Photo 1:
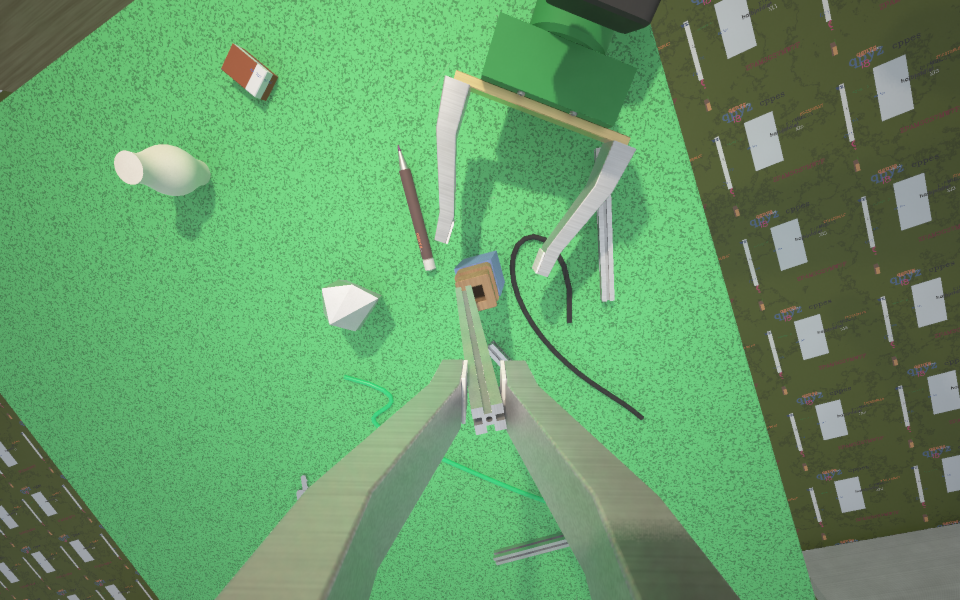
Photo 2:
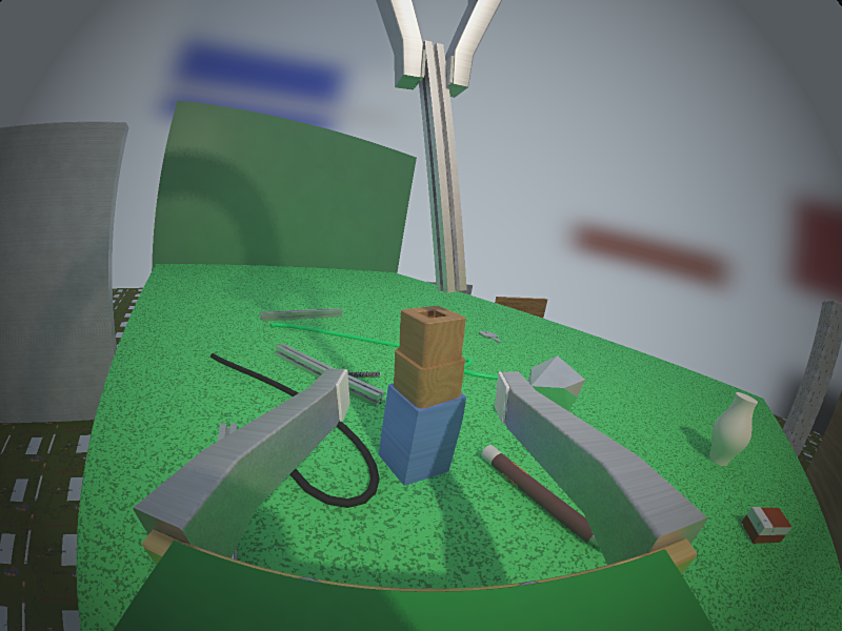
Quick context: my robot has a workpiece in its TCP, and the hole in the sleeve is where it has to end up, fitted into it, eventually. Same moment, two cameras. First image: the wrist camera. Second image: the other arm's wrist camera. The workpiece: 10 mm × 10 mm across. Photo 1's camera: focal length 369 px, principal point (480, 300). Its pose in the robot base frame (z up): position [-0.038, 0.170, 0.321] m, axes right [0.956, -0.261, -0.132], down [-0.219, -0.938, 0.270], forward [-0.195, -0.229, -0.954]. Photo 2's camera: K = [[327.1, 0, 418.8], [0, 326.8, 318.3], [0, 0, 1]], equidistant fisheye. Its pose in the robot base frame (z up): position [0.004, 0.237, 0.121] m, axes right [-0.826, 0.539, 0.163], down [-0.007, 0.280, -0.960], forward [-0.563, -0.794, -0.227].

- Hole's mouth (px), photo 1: (476, 294)
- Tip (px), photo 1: (464, 294)
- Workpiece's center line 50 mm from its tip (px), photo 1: (470, 326)
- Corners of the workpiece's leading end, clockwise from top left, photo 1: (455, 288), (471, 285), (473, 299), (458, 302)
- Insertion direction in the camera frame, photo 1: [0.02, -0.24, 0.97]
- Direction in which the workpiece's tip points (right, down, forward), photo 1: [-0.10, -0.34, 0.94]
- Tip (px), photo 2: (451, 290)
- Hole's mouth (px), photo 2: (433, 313)
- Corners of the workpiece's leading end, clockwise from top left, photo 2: (436, 290), (454, 287), (466, 289), (448, 293)
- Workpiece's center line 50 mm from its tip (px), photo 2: (443, 180)
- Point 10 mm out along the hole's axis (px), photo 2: (434, 292)
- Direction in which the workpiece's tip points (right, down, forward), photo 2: [0.08, 0.97, 0.24]
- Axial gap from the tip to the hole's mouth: 11.7 mm
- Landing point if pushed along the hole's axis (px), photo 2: (449, 314)
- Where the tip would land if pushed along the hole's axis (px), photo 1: (465, 290)
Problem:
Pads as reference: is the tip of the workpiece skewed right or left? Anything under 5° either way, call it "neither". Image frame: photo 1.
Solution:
Left
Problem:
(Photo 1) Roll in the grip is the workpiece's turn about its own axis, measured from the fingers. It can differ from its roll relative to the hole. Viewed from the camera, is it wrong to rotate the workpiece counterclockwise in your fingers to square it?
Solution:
Yes
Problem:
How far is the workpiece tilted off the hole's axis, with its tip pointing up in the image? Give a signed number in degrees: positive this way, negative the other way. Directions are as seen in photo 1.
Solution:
6
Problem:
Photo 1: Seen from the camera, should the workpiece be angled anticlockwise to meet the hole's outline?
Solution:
Yes
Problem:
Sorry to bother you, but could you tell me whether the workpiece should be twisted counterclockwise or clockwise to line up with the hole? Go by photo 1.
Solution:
Counterclockwise
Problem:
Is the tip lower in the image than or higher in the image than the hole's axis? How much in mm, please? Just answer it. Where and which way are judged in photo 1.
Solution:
Higher, 3.1 mm
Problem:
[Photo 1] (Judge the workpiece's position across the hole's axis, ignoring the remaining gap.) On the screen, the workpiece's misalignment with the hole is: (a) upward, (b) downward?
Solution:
(a) upward
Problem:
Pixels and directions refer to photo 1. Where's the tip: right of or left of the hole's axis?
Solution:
Left
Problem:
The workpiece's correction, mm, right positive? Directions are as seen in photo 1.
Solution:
6.9 mm
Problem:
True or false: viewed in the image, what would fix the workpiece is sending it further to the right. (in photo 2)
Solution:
False
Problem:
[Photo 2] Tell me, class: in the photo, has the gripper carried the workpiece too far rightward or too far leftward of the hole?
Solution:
It has carried it too far rightward.
